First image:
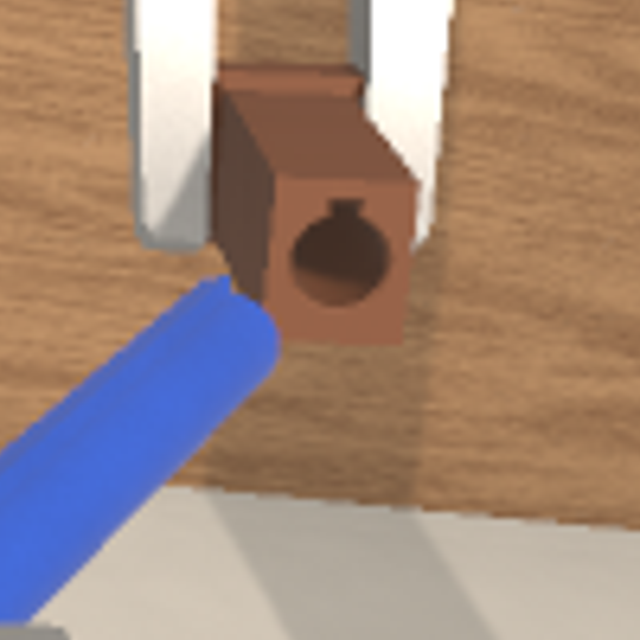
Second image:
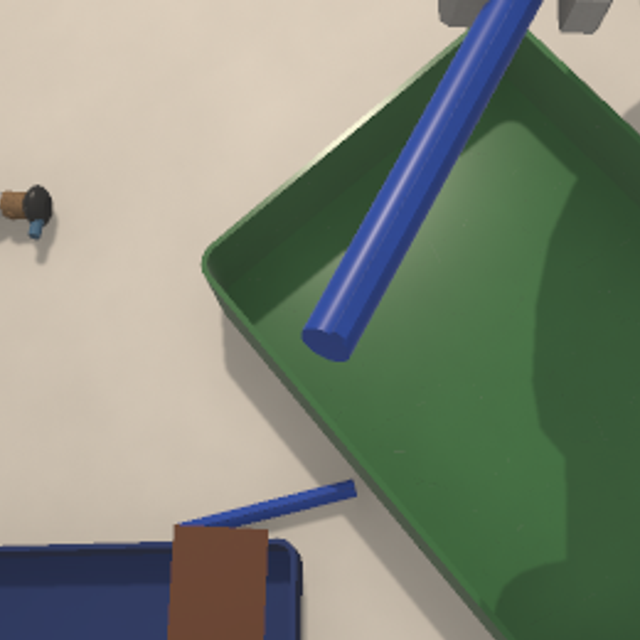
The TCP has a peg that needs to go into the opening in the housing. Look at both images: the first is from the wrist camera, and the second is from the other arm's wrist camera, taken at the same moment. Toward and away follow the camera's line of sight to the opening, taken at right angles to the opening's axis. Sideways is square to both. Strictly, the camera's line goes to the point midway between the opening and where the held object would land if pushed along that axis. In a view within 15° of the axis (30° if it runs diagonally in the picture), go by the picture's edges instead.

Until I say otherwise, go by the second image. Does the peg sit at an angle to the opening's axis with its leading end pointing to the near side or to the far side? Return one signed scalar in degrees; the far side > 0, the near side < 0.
-3

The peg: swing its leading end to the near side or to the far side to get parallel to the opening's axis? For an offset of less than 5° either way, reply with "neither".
neither

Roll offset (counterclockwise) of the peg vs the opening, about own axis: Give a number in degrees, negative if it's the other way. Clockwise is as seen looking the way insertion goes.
18

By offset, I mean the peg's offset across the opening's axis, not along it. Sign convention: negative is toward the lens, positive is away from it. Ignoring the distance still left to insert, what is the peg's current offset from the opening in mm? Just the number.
-1.1

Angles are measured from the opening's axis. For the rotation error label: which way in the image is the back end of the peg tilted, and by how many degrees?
Right, 25°

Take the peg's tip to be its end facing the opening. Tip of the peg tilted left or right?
Left

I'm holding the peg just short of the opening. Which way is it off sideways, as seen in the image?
Right.

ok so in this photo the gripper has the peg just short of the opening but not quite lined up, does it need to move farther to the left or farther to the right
farther to the left
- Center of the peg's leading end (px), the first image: (230, 341)
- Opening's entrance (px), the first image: (339, 262)
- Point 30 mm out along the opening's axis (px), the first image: (408, 378)
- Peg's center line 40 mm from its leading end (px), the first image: (33, 527)
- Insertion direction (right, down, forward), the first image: [0.03, -0.32, 0.95]
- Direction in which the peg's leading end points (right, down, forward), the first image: [0.45, -0.29, 0.84]
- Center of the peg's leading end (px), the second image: (325, 345)
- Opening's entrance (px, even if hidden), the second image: (220, 538)
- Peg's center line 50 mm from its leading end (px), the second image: (474, 74)
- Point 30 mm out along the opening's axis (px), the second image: (230, 337)
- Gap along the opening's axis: 28.6 mm
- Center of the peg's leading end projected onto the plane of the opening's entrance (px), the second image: (318, 541)
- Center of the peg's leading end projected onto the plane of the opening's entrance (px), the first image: (186, 235)

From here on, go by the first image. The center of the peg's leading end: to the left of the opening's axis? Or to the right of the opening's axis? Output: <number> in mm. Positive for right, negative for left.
-10.8
